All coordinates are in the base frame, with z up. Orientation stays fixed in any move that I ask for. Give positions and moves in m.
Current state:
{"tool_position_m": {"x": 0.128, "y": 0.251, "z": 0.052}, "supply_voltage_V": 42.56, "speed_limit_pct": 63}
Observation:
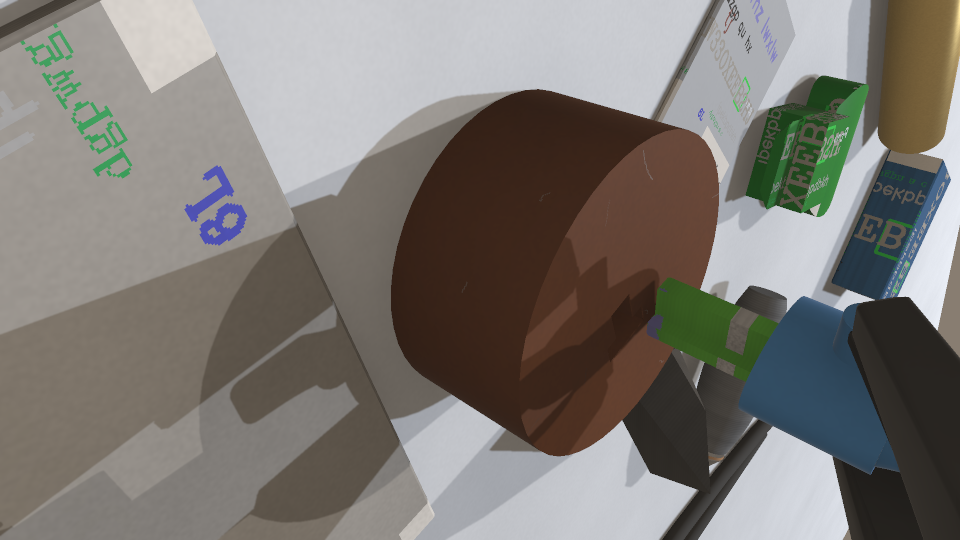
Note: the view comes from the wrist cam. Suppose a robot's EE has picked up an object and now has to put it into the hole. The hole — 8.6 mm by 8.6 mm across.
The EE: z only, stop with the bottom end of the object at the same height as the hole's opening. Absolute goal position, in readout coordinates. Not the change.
{"x": 0.128, "y": 0.251, "z": 0.051}
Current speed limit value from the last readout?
63%
